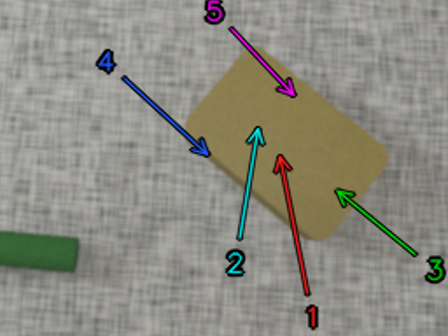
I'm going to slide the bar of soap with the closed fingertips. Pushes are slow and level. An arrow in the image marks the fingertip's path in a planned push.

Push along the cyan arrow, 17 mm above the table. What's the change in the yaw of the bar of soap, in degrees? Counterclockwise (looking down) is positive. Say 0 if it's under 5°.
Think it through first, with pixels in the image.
The push goes from (239, 238) to (258, 129).
In the image, it goes mostly up.
The center of mass is at (282, 144).
The push's line passes left of the center of mass.
Pushing up, left of the center of mass, turns it clockwise.
Answer: -29
